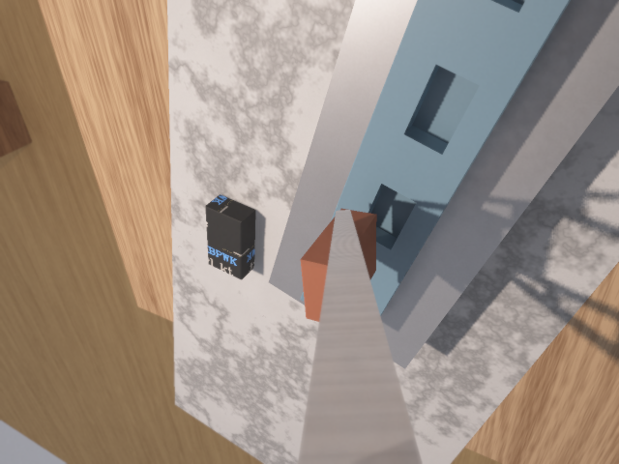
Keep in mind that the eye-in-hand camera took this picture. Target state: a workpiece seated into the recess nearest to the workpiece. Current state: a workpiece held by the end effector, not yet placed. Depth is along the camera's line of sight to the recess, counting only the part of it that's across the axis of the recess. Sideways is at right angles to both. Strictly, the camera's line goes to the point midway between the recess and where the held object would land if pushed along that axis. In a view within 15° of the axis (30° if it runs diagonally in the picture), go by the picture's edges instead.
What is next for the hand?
Swing the workpiece's rear end 2.1° left and 3.8° farther from the camera, pivoting on its leading end. Turn it 21.8° clockwise, as seen from its rear end. Move the workpiece 3.1 mm right and 6.8 mm closer to the camera. Then slide it straight in.

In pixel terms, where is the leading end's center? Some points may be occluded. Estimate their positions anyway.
(360, 238)

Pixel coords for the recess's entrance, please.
(386, 218)

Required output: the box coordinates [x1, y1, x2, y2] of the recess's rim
[359, 183, 416, 250]

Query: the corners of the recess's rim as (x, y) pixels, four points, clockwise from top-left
(381, 183), (416, 202), (390, 250), (359, 231)

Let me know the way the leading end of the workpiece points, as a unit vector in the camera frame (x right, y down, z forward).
[0.43, -0.51, 0.75]

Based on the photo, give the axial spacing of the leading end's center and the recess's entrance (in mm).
9.9 mm

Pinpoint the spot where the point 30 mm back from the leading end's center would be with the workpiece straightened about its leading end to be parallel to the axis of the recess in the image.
(321, 289)

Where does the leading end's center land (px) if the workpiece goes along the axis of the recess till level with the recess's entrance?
(371, 224)
